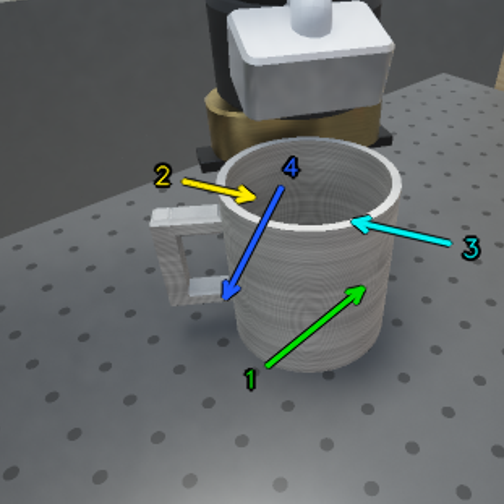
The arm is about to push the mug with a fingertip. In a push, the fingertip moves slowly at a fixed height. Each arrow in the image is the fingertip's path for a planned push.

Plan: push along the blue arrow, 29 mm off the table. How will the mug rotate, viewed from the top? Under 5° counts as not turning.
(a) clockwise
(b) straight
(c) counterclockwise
c
